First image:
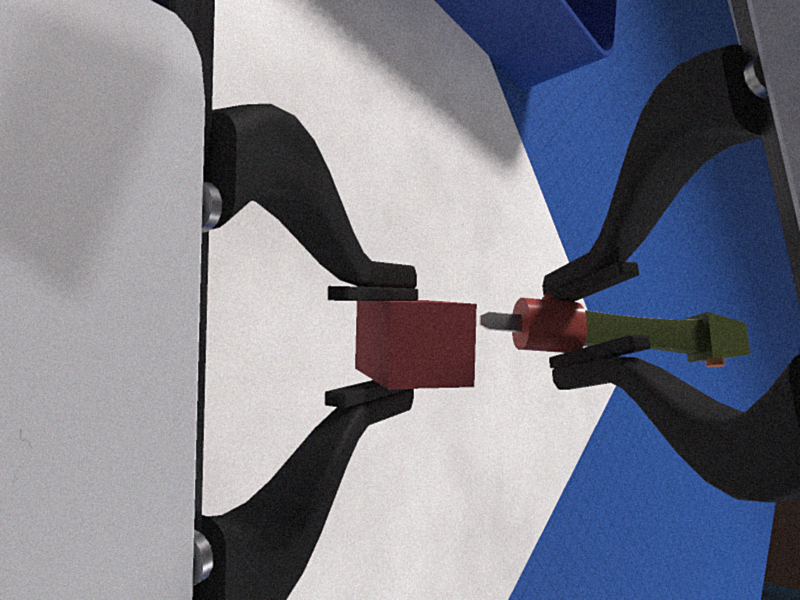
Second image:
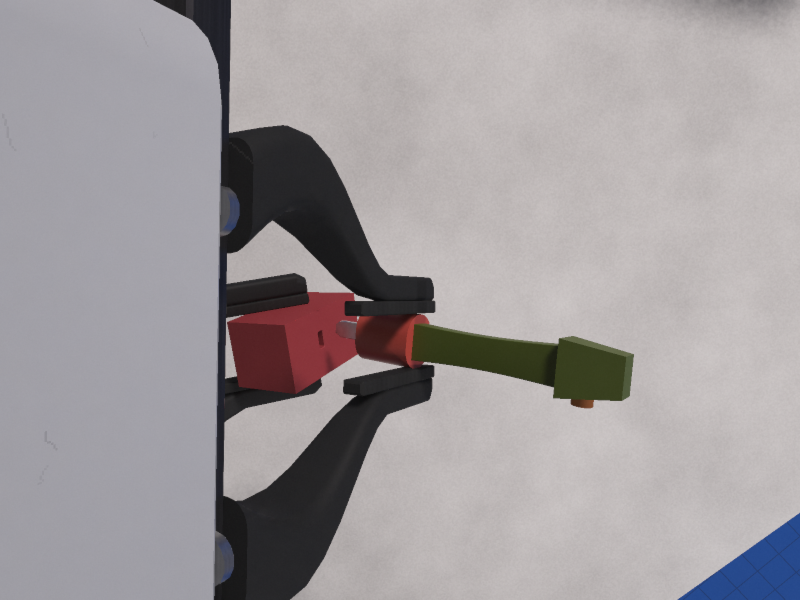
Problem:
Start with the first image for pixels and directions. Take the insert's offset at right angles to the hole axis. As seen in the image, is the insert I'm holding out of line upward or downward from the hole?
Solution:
upward
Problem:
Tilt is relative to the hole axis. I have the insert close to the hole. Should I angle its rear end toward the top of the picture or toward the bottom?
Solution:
Top
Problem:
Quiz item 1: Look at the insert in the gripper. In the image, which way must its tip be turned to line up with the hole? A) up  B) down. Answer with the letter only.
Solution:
B
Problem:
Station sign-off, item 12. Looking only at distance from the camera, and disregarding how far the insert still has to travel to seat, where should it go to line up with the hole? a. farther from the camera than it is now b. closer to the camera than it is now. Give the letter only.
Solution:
a
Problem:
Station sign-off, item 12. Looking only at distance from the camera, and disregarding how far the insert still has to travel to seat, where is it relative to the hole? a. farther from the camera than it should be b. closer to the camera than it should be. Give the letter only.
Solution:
b
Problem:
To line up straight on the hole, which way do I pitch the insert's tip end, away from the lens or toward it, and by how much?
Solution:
Toward the lens, 5.6°
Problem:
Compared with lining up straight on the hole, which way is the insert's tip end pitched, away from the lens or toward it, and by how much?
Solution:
Away from the lens, 5.6°
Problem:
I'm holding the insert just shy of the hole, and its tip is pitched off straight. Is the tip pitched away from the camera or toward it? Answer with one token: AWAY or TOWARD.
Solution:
AWAY
